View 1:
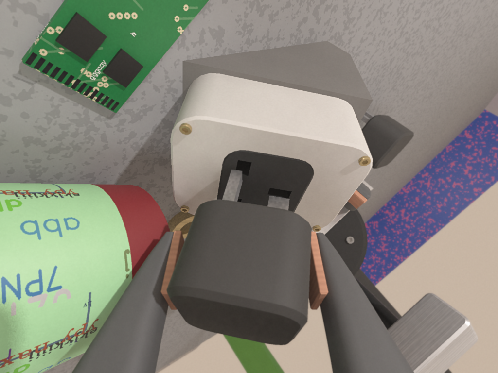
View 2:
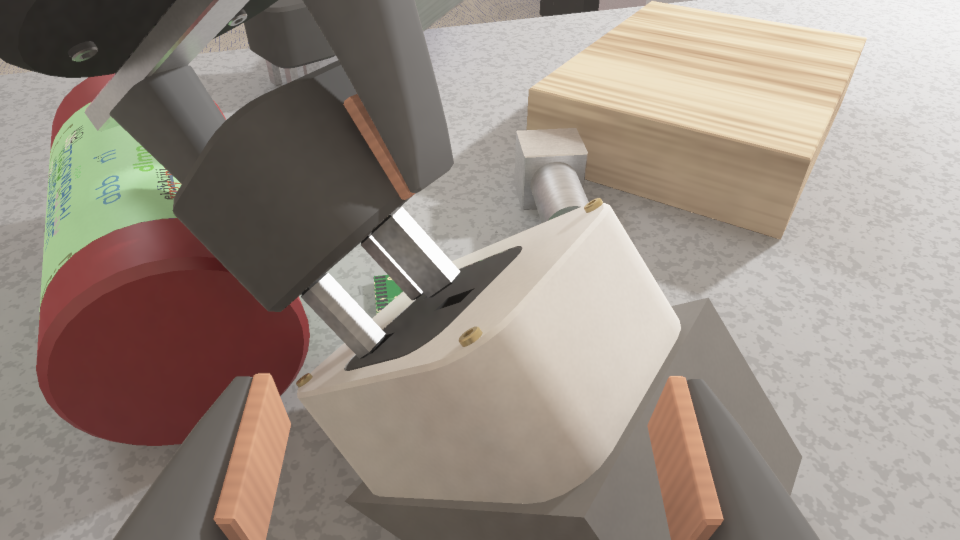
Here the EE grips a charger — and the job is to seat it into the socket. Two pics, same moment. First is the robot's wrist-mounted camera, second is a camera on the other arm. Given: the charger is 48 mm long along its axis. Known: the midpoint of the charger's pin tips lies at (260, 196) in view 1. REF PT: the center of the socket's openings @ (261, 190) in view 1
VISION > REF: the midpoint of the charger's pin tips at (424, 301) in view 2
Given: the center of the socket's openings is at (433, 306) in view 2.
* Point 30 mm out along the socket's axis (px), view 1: (259, 258)
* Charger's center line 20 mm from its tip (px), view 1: (252, 240)
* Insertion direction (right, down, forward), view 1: [0.05, -0.75, 0.66]
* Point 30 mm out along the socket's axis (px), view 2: (352, 190)
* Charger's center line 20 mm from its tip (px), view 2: (361, 231)
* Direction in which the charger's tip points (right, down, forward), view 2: [0.66, 0.74, 0.15]
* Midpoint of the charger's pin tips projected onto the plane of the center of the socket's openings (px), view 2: (430, 309)
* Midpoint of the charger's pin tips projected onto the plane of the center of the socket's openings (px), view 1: (260, 192)
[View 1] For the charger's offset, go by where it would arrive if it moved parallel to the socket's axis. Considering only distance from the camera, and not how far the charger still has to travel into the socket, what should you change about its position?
Move it closer to the camera
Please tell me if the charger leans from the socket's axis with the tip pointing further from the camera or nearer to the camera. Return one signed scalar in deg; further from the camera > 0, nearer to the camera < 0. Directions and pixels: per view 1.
-2
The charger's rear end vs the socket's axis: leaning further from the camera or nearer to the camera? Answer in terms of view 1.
Further
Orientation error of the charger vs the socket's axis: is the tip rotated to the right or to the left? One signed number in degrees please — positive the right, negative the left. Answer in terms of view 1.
+8
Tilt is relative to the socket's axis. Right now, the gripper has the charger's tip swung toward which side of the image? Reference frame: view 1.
Right
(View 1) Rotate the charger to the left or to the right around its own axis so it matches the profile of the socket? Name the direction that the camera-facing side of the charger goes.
Right
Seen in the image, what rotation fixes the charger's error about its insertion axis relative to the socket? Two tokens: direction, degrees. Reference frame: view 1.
clockwise 9
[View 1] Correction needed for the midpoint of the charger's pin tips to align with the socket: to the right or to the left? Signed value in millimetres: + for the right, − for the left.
+0.2
